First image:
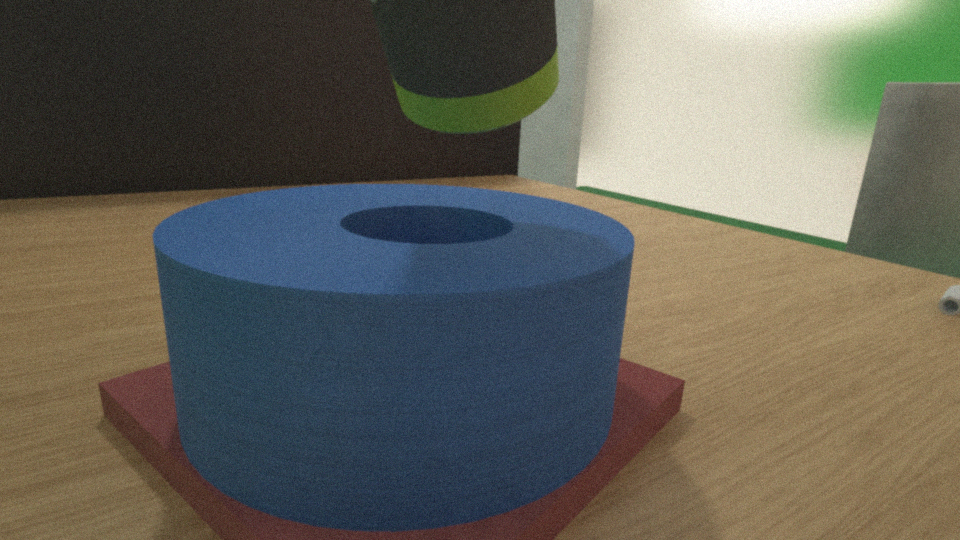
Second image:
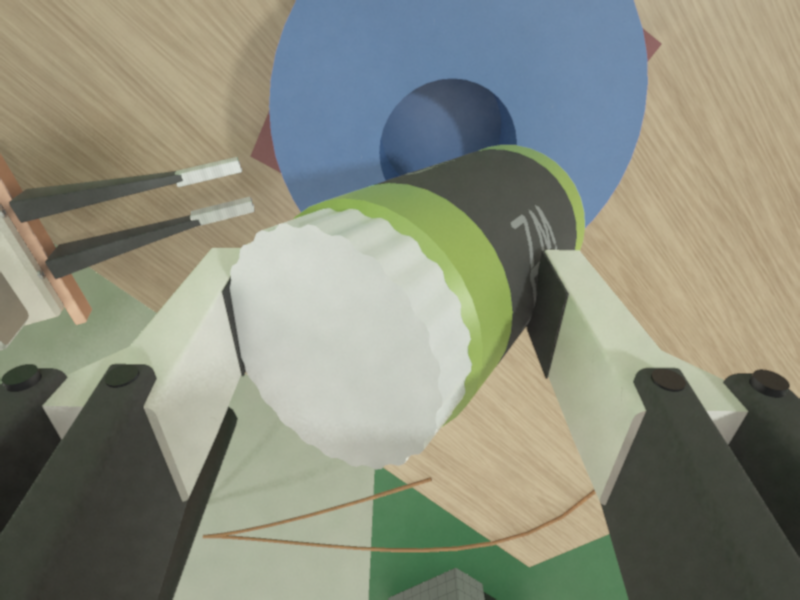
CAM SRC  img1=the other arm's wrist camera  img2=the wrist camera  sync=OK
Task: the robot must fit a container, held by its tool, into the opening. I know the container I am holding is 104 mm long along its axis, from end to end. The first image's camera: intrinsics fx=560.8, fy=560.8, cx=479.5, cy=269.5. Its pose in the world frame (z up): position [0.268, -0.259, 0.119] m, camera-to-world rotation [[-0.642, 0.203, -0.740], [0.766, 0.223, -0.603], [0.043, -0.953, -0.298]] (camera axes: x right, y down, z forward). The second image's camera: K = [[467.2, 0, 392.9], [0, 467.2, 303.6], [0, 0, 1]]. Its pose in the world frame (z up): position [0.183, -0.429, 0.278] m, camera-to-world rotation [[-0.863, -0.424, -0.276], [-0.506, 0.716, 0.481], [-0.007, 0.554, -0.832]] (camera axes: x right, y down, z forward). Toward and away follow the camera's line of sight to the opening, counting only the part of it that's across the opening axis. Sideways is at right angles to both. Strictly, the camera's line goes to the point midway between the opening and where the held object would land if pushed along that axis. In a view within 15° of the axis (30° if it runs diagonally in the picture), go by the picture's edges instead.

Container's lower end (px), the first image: [479, 90]
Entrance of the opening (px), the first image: [428, 222]
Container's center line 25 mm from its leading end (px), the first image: [466, 18]
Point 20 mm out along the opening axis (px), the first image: [428, 162]
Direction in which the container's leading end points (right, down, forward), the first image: [0.16, 0.67, 0.73]
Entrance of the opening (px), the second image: [447, 153]
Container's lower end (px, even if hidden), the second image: [506, 223]
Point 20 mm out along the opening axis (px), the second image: [452, 168]
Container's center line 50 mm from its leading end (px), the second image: [445, 266]
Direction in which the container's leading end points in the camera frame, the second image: [0.53, -0.38, 0.76]
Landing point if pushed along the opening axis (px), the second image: [487, 182]
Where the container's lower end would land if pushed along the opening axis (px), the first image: [474, 214]
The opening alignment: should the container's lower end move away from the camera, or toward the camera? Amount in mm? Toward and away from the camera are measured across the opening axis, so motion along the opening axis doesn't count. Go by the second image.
Toward, 19 mm
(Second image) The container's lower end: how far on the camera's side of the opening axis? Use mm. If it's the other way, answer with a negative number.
-19
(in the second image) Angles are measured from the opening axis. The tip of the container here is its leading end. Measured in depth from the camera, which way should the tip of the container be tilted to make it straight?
Toward the camera
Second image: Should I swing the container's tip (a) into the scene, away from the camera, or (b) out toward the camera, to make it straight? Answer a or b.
b
